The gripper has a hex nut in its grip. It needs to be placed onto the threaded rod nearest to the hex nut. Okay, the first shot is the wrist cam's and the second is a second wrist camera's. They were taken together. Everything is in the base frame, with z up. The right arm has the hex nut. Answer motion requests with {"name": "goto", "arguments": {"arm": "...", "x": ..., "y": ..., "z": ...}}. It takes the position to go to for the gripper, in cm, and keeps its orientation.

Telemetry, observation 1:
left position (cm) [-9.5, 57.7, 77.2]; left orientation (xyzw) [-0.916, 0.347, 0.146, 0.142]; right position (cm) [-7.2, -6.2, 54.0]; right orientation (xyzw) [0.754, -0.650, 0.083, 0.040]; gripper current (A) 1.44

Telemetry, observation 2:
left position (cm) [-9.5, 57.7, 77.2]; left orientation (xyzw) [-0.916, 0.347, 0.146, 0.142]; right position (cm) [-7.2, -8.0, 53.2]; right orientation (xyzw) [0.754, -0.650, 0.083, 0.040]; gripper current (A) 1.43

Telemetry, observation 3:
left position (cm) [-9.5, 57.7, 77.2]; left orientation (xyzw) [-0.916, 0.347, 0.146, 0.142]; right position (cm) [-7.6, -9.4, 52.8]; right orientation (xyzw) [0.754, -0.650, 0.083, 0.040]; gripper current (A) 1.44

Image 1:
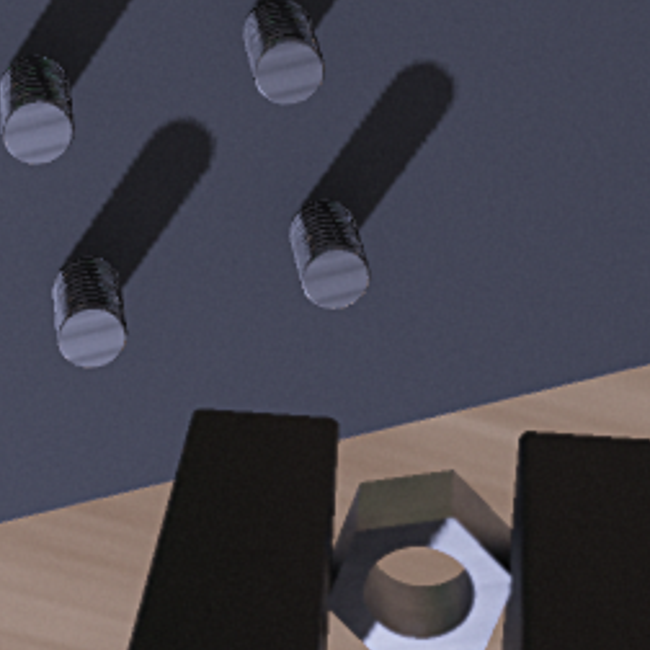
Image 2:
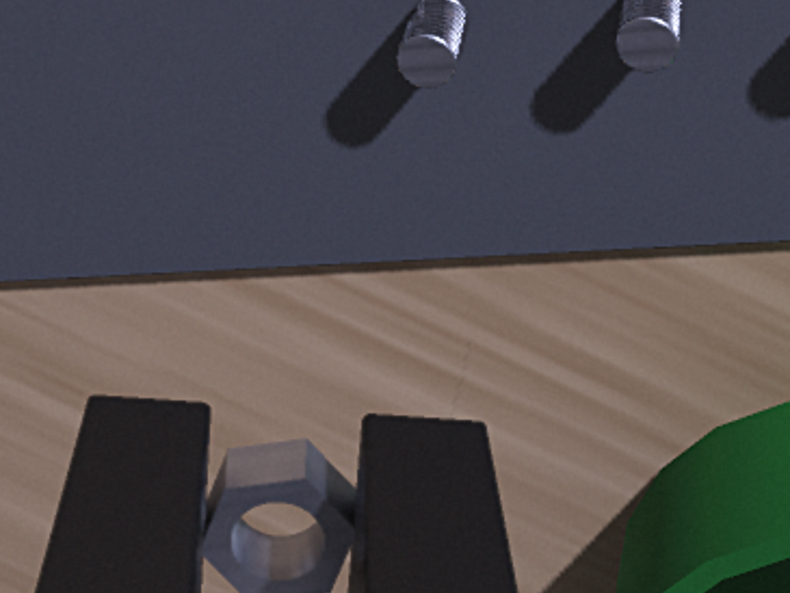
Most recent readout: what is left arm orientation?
[-0.916, 0.347, 0.146, 0.142]
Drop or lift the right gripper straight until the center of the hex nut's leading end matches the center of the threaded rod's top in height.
{"name": "goto", "arguments": {"arm": "right", "x": -7.6, "y": -9.4, "z": 45.9}}
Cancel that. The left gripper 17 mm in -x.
{"name": "goto", "arguments": {"arm": "left", "x": -11.2, "y": 57.7, "z": 77.2}}
